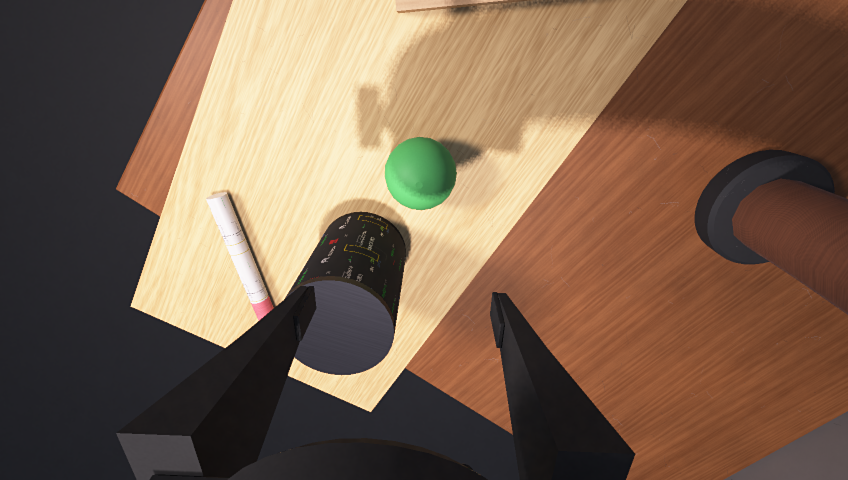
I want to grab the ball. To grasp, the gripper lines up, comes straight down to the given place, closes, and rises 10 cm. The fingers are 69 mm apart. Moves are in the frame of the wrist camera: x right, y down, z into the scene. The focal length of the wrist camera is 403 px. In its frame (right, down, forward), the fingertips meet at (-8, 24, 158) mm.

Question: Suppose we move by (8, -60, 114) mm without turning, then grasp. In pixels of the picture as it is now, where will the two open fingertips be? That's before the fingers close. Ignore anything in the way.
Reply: (372, 184) and (474, 187)

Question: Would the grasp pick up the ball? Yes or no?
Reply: No
